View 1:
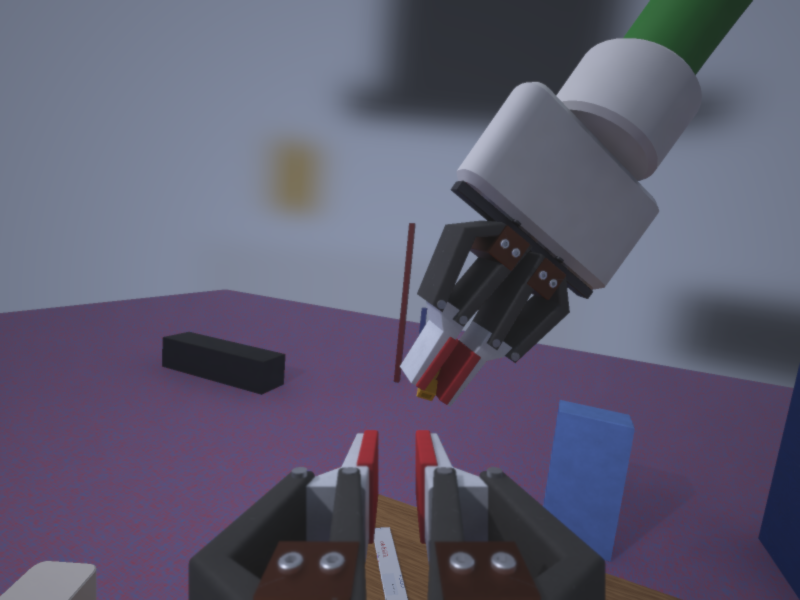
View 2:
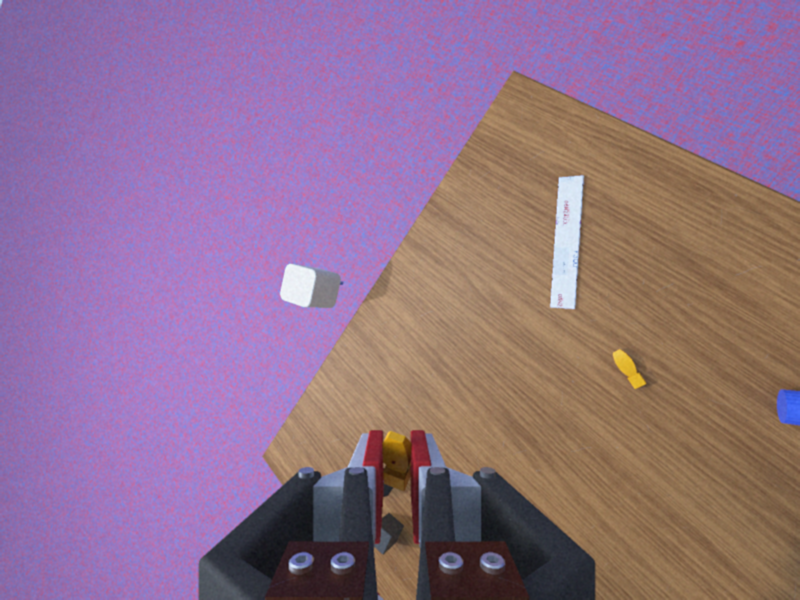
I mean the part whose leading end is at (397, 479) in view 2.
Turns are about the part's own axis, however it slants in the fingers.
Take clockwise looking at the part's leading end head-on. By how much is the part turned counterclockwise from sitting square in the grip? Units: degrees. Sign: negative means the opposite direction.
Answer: 22.7

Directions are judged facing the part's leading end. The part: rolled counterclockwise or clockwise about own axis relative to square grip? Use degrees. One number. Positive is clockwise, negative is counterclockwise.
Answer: -22.7

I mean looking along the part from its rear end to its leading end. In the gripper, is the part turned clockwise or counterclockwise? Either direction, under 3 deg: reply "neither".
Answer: clockwise

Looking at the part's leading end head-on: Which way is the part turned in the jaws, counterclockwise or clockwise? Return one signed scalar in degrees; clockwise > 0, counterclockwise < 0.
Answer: -22.7
